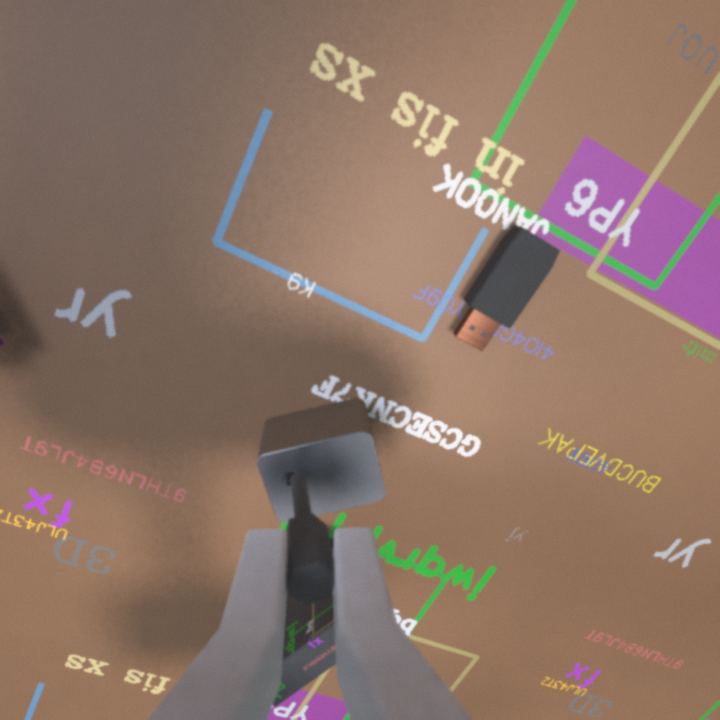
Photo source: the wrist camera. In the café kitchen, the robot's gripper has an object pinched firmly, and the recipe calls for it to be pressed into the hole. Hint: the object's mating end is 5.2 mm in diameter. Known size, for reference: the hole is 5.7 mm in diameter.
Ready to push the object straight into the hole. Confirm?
Not yet. Swing the object's tail end 5° left and 7° farther from the camera, pivoting on its leading end. Move the object 2.8 mm left and 3.0 mm farther from the camera. Then guide it straight in.
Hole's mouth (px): (290, 479)
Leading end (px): (298, 479)
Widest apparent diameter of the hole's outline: 17 px
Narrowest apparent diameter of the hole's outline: 14 px
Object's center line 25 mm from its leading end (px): (303, 521)
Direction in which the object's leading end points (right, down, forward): [-0.17, -0.27, 0.95]
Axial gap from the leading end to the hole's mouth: 4.4 mm
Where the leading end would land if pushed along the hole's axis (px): (298, 472)
